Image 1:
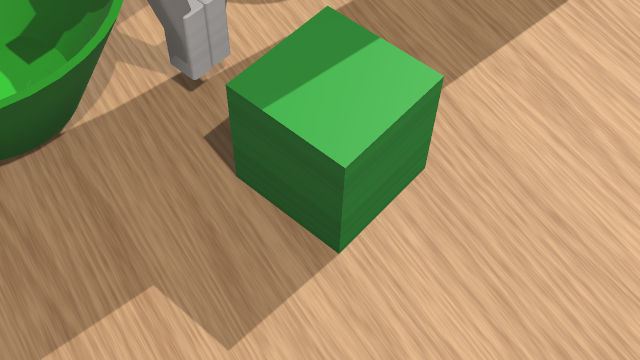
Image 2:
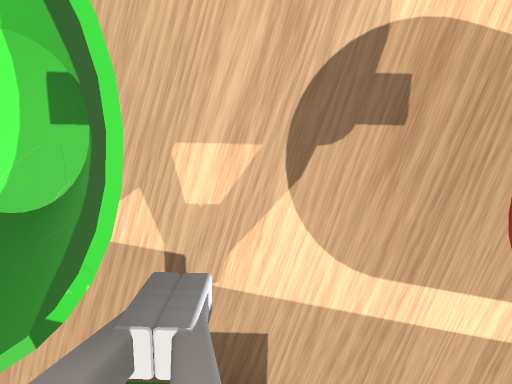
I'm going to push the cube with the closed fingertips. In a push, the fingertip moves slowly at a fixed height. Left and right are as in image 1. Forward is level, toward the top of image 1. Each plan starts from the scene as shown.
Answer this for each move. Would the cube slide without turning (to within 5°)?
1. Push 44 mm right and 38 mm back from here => Yes
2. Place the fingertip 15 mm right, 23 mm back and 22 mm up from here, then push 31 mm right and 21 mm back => Yes
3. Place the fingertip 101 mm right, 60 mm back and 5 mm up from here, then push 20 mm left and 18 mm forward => No
